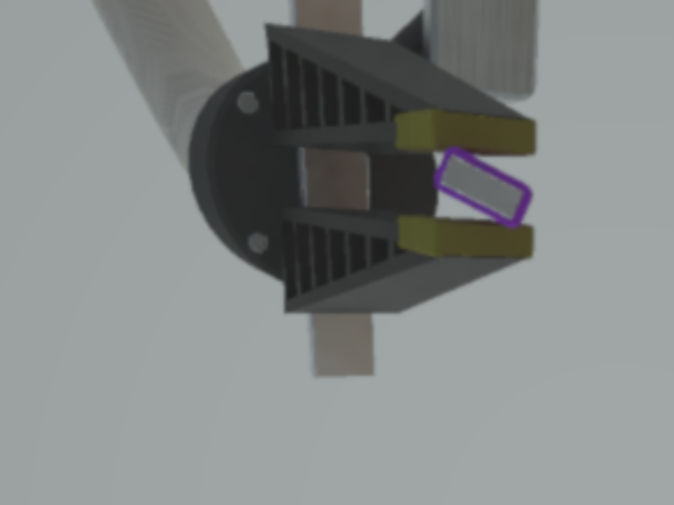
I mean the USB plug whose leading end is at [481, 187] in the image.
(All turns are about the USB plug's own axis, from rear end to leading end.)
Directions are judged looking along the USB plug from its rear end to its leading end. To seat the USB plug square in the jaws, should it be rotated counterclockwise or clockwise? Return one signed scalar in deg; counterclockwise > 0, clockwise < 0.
-23.2
